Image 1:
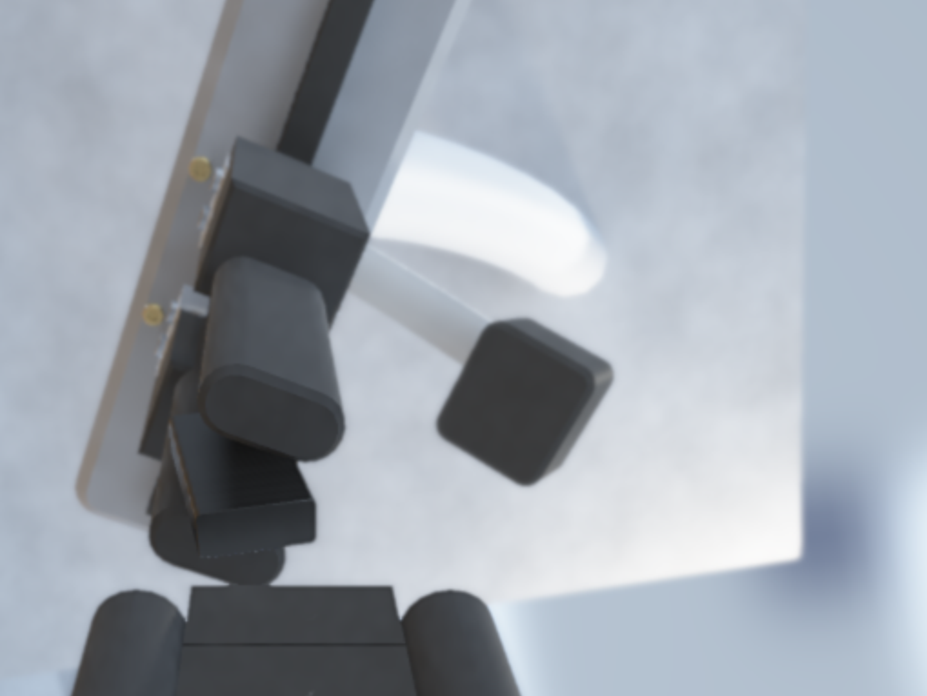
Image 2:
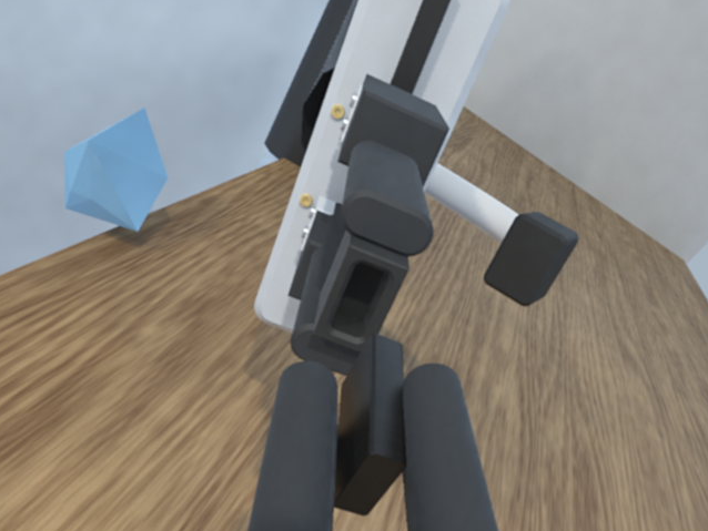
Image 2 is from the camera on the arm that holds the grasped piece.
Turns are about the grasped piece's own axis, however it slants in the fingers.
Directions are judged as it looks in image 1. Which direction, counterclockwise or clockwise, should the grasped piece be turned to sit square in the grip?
Clockwise
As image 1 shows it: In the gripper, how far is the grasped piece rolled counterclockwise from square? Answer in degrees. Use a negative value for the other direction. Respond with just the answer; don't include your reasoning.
23.4
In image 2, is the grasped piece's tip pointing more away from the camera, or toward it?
Away
